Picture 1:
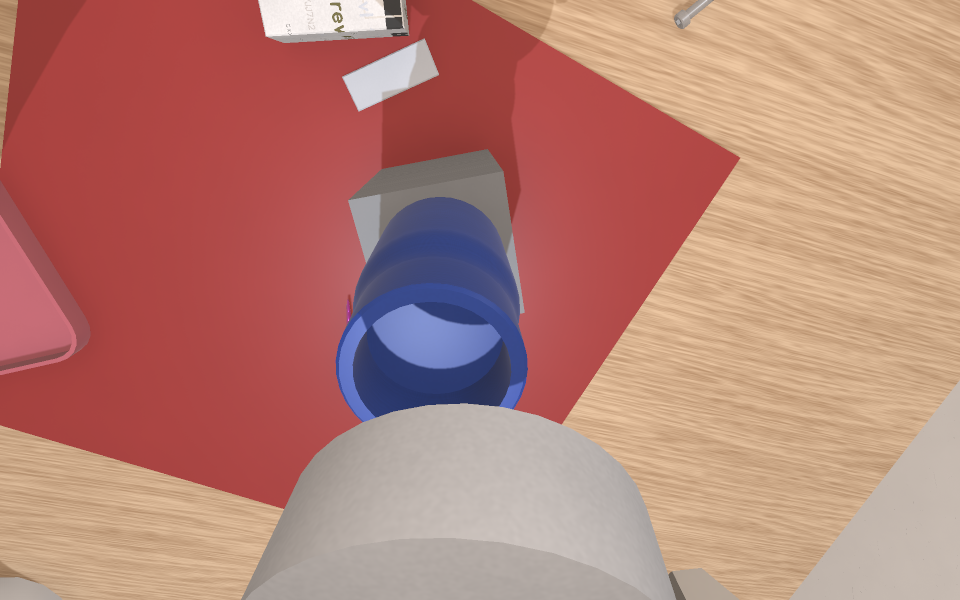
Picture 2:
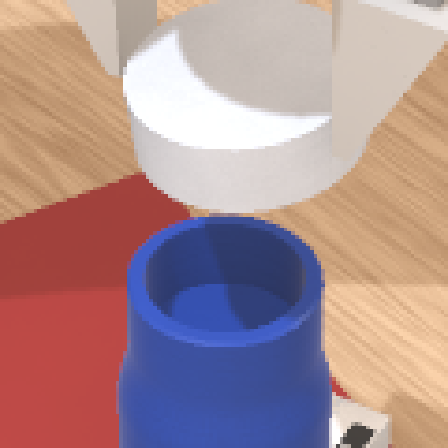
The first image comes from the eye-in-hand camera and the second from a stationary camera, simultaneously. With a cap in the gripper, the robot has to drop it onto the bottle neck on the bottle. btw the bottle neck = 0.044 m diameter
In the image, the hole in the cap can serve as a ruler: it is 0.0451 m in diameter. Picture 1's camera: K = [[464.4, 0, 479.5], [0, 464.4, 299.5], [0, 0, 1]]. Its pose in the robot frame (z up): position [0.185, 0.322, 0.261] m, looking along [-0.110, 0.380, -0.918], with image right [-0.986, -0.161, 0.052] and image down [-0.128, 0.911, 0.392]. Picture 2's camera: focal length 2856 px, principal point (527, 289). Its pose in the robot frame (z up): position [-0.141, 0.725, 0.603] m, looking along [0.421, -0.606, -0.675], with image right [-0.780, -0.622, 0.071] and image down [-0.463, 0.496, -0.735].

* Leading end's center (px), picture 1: (467, 540)
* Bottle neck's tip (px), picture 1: (432, 374)
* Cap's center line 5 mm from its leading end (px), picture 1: (465, 574)
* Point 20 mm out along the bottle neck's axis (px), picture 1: (428, 431)
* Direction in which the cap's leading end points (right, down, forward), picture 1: [0.04, -0.46, 0.89]
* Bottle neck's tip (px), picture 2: (225, 276)
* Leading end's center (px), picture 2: (252, 134)
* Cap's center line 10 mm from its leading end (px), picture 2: (247, 98)
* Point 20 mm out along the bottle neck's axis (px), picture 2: (225, 209)
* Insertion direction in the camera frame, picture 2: [-0.07, 0.73, 0.67]
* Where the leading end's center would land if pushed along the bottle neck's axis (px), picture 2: (251, 287)
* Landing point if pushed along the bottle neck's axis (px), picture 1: (462, 372)
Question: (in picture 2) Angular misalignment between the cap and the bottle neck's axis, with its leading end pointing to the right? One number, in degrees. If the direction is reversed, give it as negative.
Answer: 6.8
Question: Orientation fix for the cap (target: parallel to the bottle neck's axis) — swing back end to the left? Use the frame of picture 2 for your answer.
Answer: No
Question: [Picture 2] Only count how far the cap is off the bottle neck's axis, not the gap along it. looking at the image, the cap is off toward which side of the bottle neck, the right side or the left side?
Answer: the right side
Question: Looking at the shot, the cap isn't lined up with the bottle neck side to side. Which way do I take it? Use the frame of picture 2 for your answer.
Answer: Left
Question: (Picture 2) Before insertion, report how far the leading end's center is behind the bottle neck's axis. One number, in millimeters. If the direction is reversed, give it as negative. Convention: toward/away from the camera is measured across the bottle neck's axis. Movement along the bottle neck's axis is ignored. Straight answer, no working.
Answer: -3.6
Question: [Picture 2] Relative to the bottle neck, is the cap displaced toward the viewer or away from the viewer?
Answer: Toward the viewer
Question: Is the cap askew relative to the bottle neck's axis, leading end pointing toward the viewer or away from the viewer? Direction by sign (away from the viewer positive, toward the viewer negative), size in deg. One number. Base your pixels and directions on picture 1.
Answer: -4.7
